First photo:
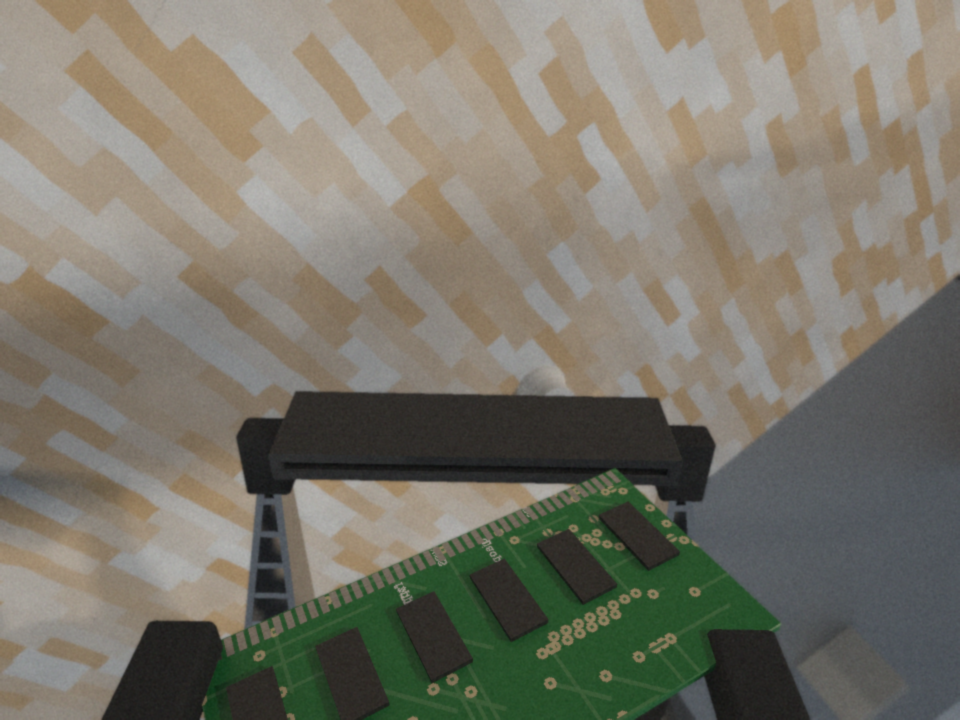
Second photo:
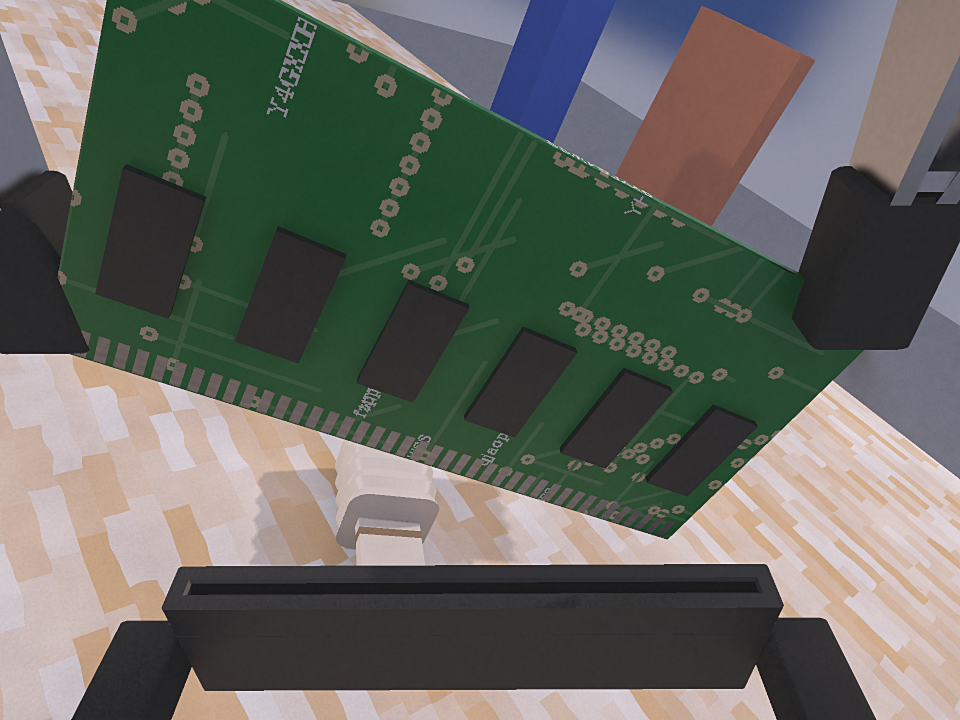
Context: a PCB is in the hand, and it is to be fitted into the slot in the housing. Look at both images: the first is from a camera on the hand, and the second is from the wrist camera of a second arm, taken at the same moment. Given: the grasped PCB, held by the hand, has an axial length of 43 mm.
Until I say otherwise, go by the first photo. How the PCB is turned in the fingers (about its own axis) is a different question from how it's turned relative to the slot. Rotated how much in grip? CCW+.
+5°

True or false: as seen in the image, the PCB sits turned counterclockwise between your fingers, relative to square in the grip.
True

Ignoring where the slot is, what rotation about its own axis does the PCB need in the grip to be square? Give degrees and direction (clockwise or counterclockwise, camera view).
5° clockwise

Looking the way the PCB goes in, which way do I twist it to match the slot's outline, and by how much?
Clockwise, 4°

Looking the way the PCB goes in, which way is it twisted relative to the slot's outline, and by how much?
Counterclockwise, 4°

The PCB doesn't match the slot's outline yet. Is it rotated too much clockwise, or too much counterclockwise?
It's rotated too much counterclockwise.

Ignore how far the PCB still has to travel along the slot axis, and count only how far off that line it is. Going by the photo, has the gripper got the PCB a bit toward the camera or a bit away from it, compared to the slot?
A bit toward the camera, 2.2 mm.

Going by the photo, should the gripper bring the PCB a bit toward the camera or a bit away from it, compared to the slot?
A bit away from the camera, 2.2 mm.

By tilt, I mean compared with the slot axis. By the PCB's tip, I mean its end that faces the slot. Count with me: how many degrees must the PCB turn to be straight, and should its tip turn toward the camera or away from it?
3 degrees, toward the camera.

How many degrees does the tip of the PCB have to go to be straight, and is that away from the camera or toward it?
3°, toward the camera

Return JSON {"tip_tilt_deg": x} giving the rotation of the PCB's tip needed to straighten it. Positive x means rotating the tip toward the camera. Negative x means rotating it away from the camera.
{"tip_tilt_deg": 3}

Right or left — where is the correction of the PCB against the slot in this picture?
Right

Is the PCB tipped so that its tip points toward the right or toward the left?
Its tip points toward the left.

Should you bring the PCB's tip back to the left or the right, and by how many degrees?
The right, 28°
